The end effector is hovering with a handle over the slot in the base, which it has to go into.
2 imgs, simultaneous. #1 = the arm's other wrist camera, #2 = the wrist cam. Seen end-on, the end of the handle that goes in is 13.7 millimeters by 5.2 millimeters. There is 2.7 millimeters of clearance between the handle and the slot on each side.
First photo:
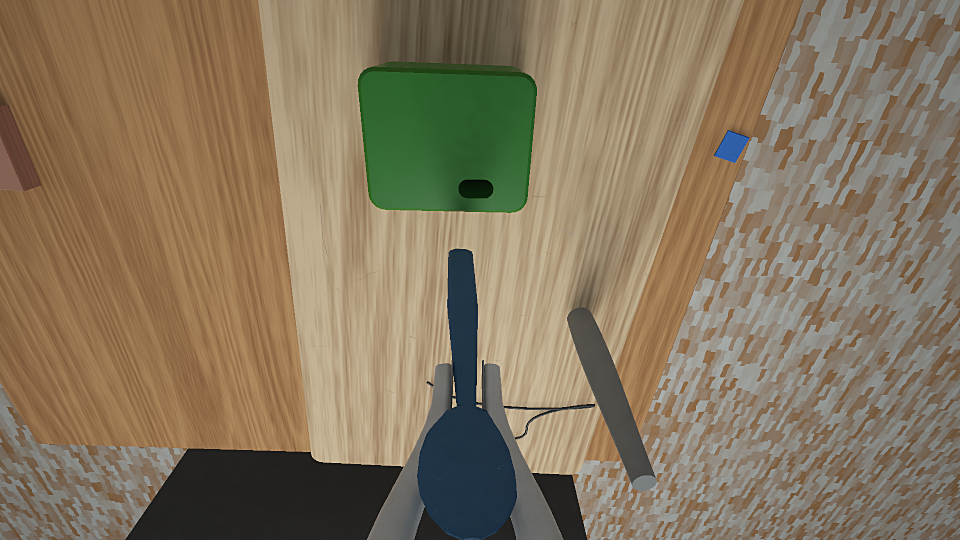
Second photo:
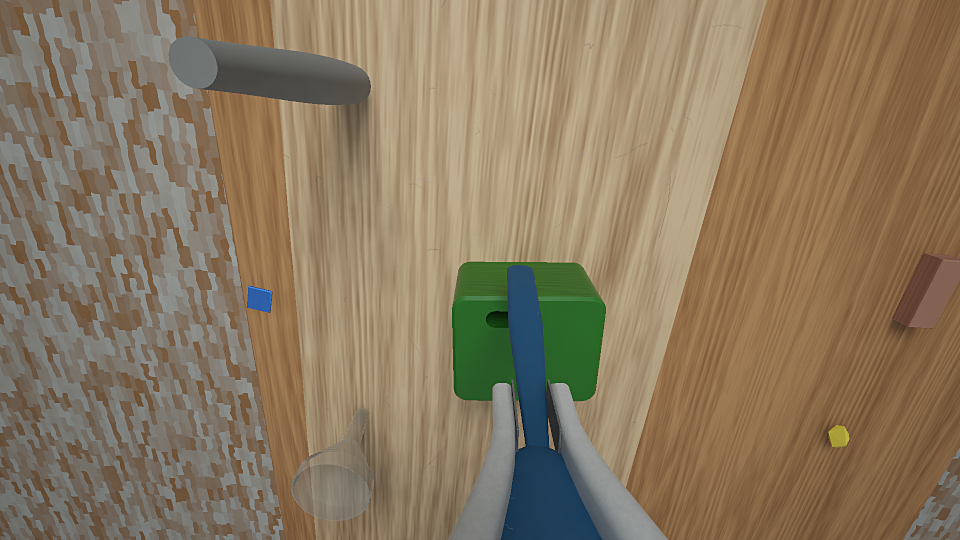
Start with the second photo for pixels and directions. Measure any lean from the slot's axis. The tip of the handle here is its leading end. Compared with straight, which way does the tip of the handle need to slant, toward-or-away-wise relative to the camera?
Away from the camera

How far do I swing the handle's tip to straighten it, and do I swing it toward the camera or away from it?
2°, away from the camera

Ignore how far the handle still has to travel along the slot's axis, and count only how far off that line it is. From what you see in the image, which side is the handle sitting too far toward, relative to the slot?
The right

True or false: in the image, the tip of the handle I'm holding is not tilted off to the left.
True

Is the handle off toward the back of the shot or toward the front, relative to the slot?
Toward the front

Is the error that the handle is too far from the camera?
No
